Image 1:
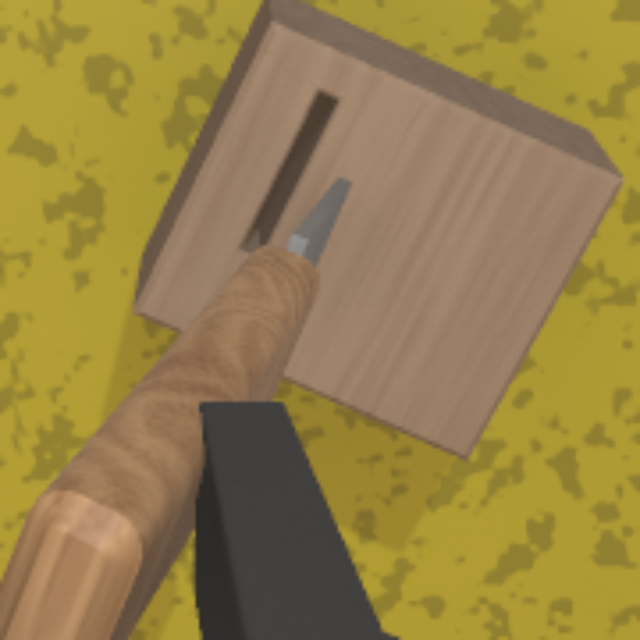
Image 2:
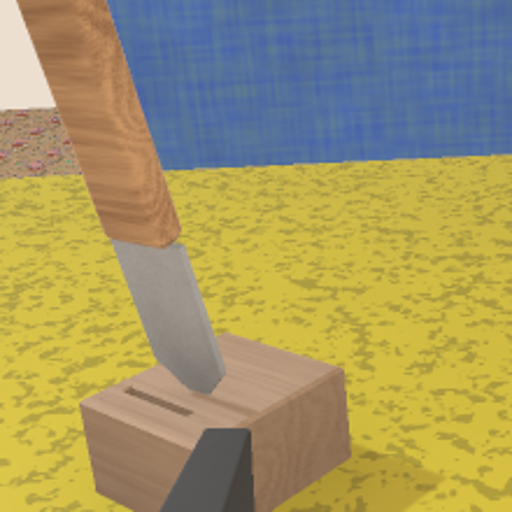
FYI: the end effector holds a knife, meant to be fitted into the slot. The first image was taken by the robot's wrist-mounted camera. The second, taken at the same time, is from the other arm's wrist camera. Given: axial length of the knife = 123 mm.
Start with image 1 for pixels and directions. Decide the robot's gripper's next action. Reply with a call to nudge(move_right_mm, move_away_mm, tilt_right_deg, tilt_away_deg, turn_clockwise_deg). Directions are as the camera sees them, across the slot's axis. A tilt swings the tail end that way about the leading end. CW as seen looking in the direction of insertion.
nudge(-3.1, -9.4, 10, 6, 4)
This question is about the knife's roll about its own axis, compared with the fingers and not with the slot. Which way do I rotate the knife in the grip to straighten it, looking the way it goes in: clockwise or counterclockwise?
counterclockwise
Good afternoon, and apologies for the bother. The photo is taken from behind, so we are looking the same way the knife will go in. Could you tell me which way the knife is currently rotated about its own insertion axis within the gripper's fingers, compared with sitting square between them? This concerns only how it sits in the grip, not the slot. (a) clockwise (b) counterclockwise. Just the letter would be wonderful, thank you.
a
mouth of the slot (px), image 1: (289, 176)
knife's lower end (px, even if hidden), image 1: (321, 246)
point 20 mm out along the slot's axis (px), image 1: (293, 222)
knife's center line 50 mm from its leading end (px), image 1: (247, 348)
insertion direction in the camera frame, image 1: [0.11, -0.29, 0.95]
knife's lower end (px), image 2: (199, 391)
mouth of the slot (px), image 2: (158, 400)
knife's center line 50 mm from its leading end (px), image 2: (134, 207)
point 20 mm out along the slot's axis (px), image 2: (146, 324)
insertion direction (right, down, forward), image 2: [0.05, 0.92, 0.40]
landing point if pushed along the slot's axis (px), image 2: (200, 394)
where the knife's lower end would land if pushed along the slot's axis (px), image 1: (321, 243)
